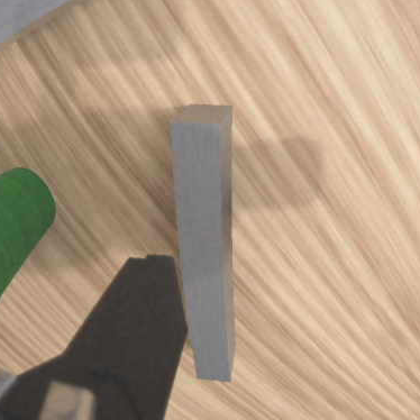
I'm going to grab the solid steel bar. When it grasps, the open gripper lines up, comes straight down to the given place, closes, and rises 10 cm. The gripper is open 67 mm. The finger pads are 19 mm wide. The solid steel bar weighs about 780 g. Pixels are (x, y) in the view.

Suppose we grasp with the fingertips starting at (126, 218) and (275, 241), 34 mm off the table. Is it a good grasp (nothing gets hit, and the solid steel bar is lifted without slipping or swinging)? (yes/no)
no
